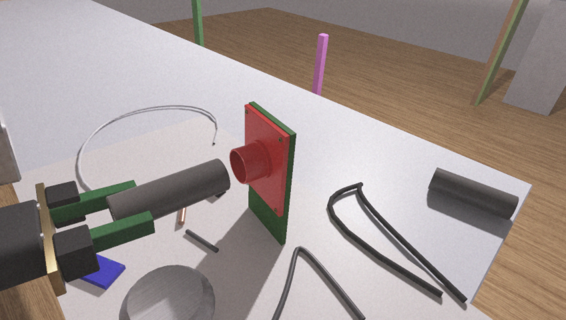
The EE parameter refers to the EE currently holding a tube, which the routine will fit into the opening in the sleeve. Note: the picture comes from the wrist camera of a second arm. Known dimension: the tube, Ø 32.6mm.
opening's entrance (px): [237, 166]
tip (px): [221, 174]
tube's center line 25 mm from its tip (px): [197, 183]
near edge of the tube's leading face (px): [228, 172]
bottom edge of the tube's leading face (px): [227, 190]
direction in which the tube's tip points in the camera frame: [0.80, -0.31, 0.52]
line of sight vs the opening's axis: 68°
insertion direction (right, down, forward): [0.83, -0.28, 0.49]
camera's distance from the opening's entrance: 32.3 cm
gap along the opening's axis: 16.0 mm
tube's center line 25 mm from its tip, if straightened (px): [197, 182]
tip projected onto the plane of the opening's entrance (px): [236, 169]
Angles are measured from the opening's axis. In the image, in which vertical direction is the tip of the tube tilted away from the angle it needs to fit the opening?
Up
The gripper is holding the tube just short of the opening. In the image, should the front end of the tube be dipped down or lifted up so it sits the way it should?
down
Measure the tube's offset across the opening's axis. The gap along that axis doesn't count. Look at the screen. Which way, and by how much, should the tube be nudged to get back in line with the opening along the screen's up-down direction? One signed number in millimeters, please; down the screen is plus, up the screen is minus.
-1.9 mm
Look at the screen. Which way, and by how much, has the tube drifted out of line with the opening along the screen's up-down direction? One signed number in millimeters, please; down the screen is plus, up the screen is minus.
+1.9 mm
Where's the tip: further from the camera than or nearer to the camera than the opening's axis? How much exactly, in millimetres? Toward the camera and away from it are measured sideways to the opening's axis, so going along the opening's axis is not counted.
Hard to tell from this view: somewhere between 1.0 mm further and 12.0 mm further. I'd look again from closer, or from another side.
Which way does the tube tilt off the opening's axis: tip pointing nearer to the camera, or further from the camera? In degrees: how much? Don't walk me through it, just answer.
2° further
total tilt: 3°
